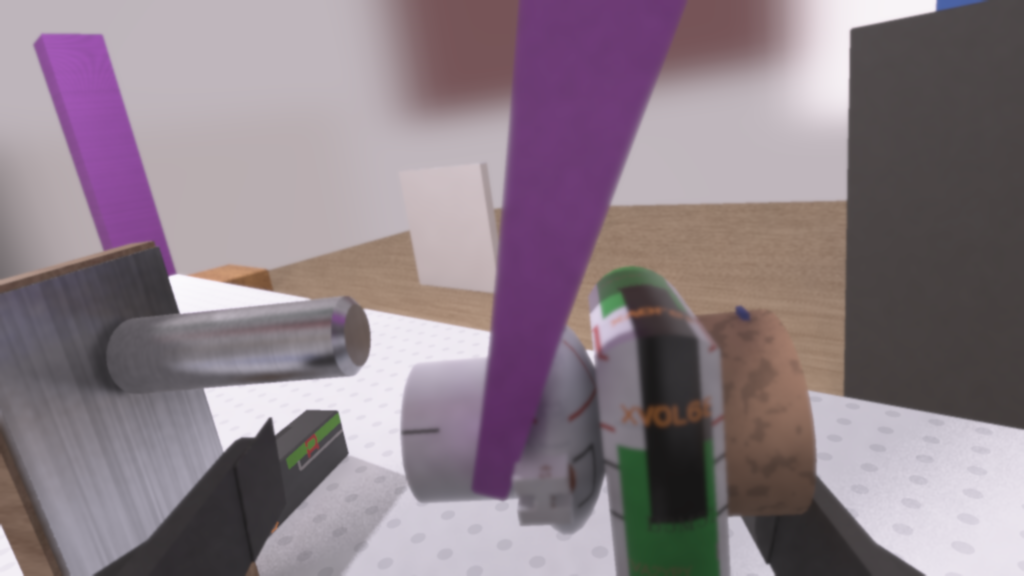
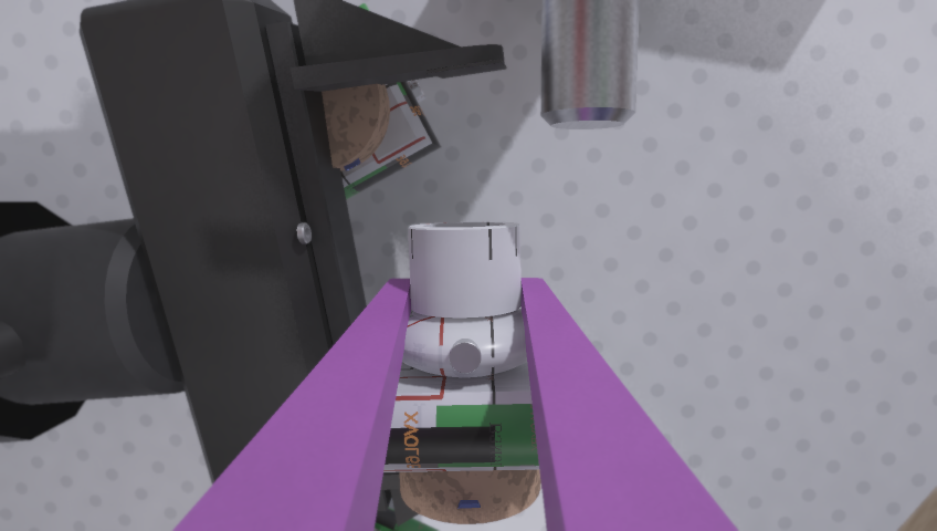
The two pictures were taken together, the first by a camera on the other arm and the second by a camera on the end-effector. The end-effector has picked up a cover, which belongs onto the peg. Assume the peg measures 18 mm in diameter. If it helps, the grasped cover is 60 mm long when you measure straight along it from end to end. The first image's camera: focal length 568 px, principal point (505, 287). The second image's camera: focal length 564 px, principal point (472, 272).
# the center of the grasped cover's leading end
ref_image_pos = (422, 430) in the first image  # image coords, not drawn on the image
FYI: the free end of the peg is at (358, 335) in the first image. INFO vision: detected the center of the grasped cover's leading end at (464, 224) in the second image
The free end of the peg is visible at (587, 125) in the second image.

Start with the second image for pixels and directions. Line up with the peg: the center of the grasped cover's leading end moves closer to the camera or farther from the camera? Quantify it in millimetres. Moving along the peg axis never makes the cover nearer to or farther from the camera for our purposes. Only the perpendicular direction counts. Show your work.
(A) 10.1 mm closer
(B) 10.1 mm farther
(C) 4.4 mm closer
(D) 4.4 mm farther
The second image: leading end at (464, 224), peg at (587, 125)
The first image: leading end at (422, 430), peg at (358, 335)
Let g be the gap along the axis, d the offset away from the second image's camera, and s the offset to the right in the second image
s ≈ -25.0 mm
In the second image it looks 20.4 mm out along the axis: 0.99 g + 0.12 d + 0.01 s = 20.4
In the first image it looks 18.2 mm across the axis (down is positive): 0.94 d - 0.35 s = 18.2
Solving: g = 19.6 mm, d = 10.1 mm
Answer: A
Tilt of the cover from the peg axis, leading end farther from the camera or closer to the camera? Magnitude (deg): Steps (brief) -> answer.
Leading end at (464, 224)
50 mm back along its center line: (469, 441)
If it were straight, that would be at (465, 442)
The difference has a component of 0.9 px farther from the camera
At about 1.9 px/mm, that's 0.9 / 1.9 = 0.5 mm
Its tail end leans asin(0.5 / 50) = 1° that way, so its leading end points closer to the camera
Answer: 1° closer
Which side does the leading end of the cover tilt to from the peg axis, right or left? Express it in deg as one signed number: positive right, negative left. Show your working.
Leading end at (464, 224)
50 mm back along its center line: (469, 441)
If it were straight, that would be at (465, 442)
The difference has a component of 3.9 px right
At about 4.31 px/mm, that's 3.9 / 4.31 = 0.9 mm
Its tail end leans asin(0.9 / 50) = 1° that way, so its leading end points left
Answer: -1
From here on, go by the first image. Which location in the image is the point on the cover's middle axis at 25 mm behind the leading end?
(561, 421)
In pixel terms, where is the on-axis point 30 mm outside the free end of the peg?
(490, 322)
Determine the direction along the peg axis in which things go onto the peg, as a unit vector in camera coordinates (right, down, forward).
[-0.98, 0.10, 0.16]
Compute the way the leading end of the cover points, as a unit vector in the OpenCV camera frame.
[-0.98, 0.10, 0.14]
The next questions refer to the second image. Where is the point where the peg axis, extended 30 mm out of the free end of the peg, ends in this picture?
(583, 279)
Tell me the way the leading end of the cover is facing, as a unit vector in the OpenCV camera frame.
[-0.02, -0.99, -0.14]
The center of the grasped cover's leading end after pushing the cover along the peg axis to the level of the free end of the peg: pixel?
(463, 132)
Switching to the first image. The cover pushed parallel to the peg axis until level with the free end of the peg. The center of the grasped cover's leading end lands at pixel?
(321, 437)
